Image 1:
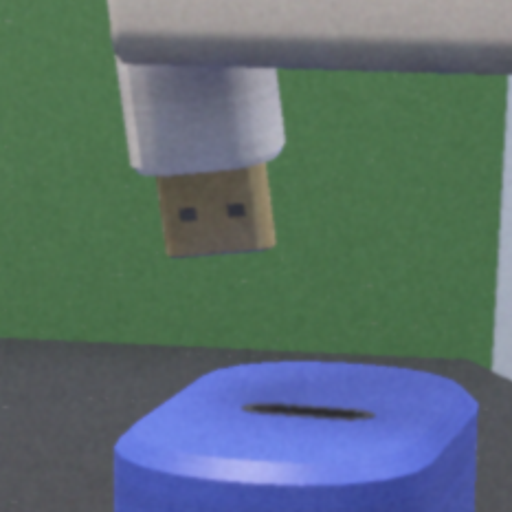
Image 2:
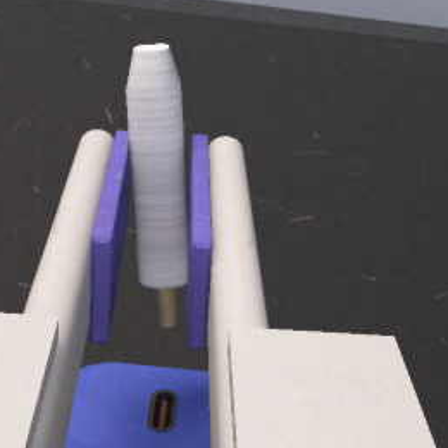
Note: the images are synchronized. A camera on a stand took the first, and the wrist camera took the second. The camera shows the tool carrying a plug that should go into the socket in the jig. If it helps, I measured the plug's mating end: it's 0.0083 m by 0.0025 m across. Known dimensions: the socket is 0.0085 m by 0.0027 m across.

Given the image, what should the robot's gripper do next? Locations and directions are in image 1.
Swing the plug's tail end 8° right and 5° away from the camera, pivoting on its tip. Twist it 3° clockwise, as seen from its tail end. Shift the plug 6.6 mm right and 1.3 mm towards the camera. Then push it straight in.

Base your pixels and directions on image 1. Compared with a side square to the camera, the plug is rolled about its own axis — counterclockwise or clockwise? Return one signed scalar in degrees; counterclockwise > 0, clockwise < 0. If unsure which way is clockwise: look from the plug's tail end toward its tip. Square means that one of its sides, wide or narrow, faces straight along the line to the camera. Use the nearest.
-13
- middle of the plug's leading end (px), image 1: (221, 251)
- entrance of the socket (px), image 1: (307, 411)
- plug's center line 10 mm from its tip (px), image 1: (203, 121)
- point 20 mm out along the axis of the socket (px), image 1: (313, 145)
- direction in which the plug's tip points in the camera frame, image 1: [0.17, 0.96, 0.24]
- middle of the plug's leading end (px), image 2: (168, 317)
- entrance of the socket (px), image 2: (163, 410)
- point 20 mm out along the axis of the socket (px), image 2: (168, 293)
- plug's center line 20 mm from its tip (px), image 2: (160, 194)
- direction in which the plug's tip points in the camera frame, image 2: [0.06, 0.99, 0.10]
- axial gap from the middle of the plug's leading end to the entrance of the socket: 11.8 mm
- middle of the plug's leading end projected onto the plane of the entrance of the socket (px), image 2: (165, 382)
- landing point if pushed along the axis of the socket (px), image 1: (218, 406)

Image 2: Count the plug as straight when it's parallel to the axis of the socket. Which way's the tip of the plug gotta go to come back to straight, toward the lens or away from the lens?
Away

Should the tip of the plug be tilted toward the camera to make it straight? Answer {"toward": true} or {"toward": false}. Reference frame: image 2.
{"toward": false}
